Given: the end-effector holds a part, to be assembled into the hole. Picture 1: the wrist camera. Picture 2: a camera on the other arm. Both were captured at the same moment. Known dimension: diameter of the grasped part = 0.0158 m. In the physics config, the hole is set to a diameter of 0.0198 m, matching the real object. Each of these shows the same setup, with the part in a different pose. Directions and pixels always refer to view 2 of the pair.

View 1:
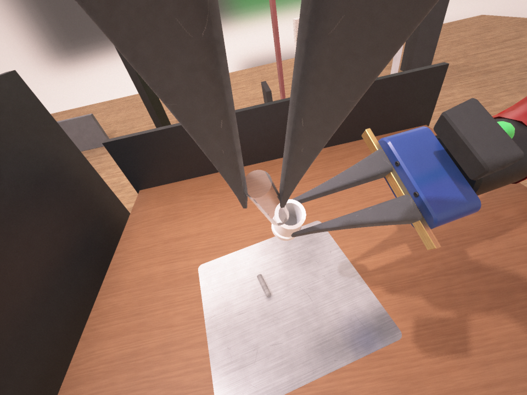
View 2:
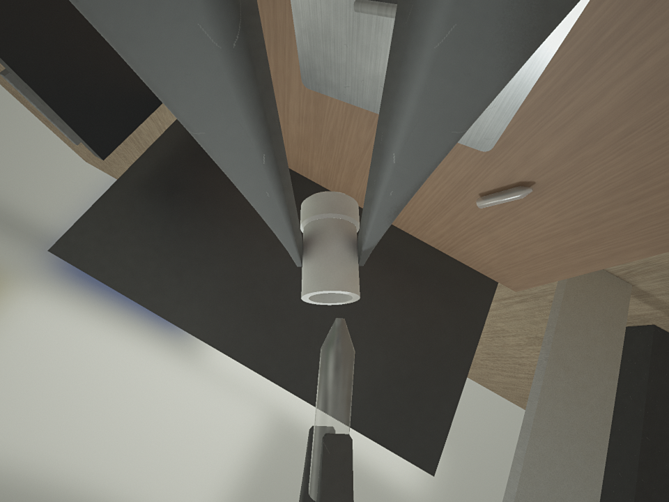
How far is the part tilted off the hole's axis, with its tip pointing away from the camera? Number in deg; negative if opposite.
-13
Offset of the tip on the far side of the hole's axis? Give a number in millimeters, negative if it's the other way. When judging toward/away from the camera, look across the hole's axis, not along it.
10
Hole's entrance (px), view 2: (330, 298)
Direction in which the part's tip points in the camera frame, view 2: [0.08, -0.98, 0.17]

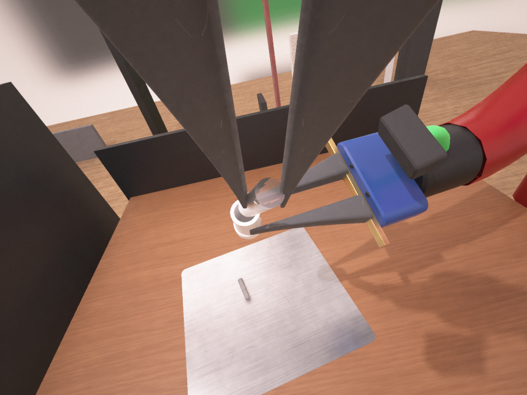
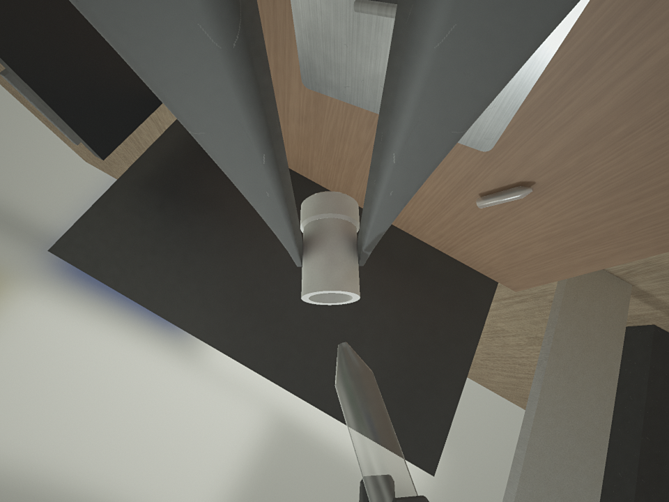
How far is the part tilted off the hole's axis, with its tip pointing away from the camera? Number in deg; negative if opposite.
10
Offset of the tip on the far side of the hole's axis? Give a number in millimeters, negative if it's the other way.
-1
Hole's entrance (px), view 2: (330, 298)
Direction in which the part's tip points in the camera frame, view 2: [-0.31, -0.80, 0.51]
